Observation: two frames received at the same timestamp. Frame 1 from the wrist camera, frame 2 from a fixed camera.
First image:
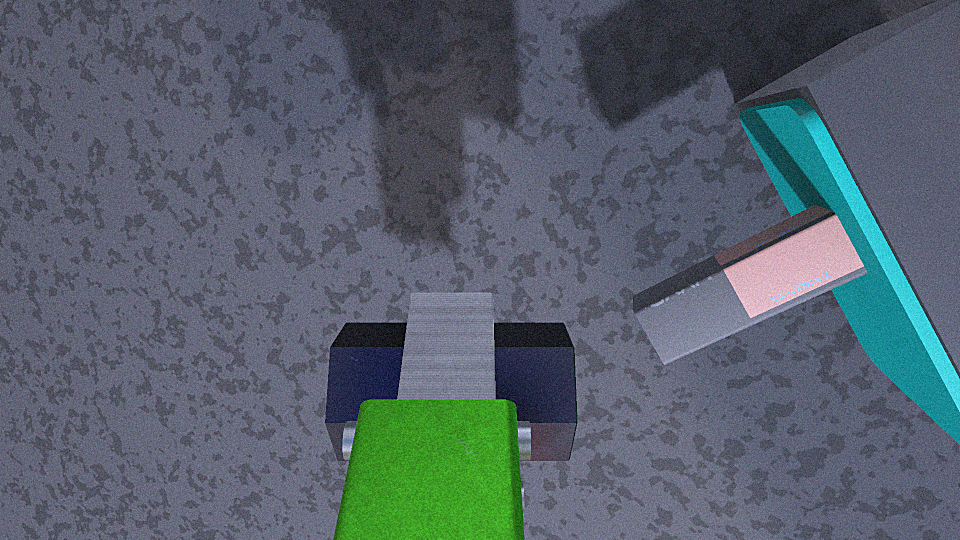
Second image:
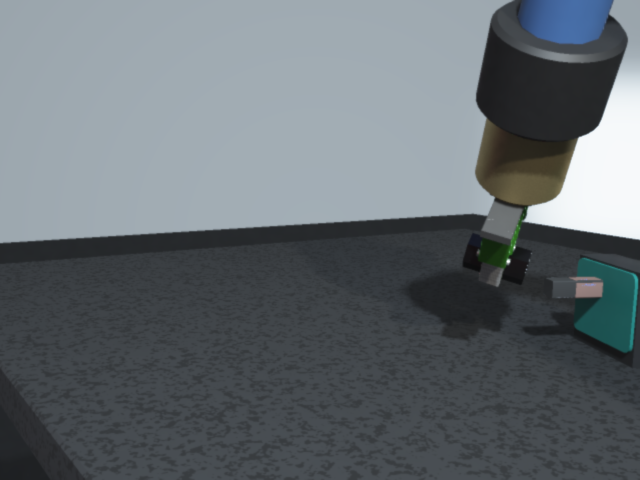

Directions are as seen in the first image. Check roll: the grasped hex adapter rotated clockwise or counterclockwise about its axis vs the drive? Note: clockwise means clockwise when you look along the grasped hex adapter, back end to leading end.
Clockwise
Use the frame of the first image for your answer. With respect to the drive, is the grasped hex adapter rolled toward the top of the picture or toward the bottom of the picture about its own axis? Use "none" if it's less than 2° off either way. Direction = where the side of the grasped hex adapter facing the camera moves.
Down
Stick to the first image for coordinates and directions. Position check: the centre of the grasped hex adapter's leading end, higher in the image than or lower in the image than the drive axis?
Lower
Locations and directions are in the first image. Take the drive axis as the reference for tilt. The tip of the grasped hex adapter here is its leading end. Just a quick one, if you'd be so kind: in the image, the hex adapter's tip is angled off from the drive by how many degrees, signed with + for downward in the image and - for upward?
+25°
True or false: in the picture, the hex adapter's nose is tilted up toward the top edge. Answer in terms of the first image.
False
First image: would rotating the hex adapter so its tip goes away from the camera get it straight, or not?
no
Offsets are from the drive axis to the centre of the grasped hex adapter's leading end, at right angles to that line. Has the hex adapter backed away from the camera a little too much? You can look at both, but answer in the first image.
No
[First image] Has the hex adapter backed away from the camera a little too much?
No
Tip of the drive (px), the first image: (648, 329)
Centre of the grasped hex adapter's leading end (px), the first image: (567, 389)
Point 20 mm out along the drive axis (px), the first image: (563, 369)
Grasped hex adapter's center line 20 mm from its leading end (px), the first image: (462, 389)
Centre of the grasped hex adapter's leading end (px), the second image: (526, 268)
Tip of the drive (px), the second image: (548, 288)
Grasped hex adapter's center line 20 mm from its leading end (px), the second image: (499, 259)
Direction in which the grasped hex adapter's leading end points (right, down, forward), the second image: [0.91, 0.30, -0.28]
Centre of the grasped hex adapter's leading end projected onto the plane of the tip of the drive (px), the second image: (549, 267)
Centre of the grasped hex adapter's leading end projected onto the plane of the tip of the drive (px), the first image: (649, 351)
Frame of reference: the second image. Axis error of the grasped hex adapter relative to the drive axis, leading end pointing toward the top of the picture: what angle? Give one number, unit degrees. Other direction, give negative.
-19
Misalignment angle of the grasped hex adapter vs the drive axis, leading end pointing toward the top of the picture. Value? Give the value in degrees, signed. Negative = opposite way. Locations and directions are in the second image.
-19
